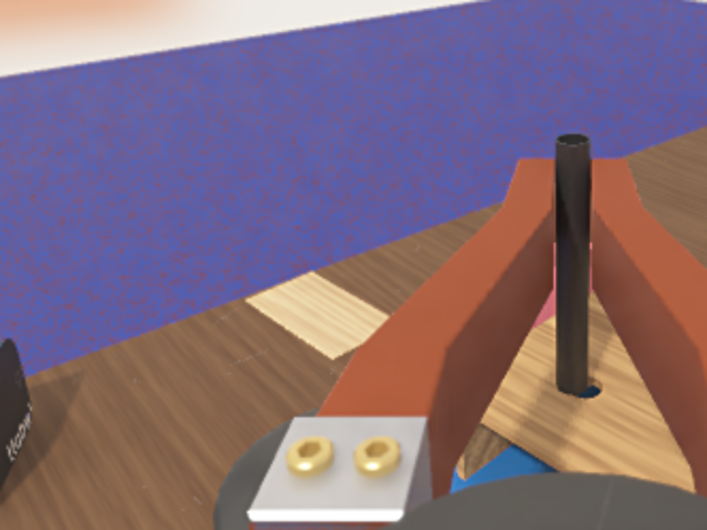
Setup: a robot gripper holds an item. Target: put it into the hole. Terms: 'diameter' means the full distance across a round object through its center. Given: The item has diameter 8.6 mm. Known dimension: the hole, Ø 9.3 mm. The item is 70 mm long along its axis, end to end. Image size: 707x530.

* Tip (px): (572, 384)
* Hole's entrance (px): (585, 387)
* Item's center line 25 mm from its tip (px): (572, 303)
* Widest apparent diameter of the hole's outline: 35 px
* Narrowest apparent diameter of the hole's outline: 22 px
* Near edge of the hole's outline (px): (585, 398)
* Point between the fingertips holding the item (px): (572, 196)
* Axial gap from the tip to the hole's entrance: 1 mm
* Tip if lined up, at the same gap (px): (585, 385)
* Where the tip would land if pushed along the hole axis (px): (572, 387)
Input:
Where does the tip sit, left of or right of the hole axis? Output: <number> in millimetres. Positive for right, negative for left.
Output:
-4
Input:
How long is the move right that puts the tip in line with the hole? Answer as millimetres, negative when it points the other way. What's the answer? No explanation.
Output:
4
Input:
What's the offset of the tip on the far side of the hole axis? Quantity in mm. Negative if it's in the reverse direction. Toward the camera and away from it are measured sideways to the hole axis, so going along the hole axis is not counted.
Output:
0
